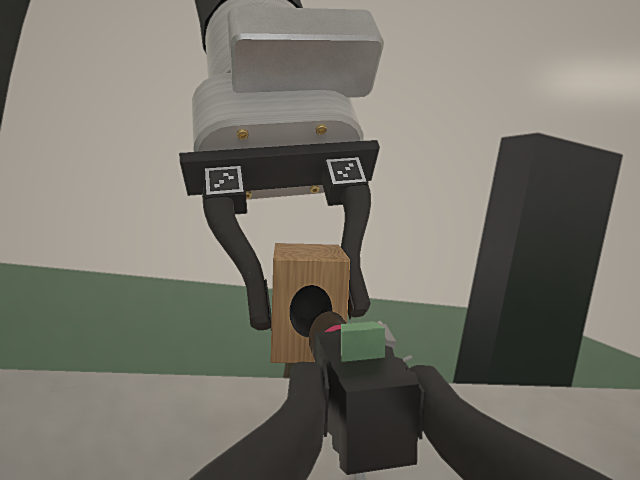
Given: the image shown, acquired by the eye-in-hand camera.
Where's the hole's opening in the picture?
(310, 311)

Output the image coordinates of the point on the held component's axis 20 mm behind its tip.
(346, 366)

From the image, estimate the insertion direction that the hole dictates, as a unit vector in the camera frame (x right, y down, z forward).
[-0.08, -0.15, 0.99]

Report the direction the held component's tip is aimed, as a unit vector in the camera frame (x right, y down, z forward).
[-0.20, -0.15, 0.97]

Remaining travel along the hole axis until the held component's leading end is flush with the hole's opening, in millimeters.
25.2 mm

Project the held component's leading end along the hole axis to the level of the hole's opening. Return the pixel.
(321, 310)

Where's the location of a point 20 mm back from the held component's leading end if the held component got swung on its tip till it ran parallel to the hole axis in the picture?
(336, 367)

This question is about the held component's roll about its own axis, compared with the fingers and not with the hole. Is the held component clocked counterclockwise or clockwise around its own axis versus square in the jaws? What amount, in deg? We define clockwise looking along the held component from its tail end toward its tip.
3° counterclockwise

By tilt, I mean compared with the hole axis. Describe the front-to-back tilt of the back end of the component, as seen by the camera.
Leaning away from the camera

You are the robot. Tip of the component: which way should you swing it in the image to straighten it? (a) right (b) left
a

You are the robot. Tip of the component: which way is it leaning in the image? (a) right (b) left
b

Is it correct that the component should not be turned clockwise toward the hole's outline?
No

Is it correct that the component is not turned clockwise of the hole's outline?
Yes
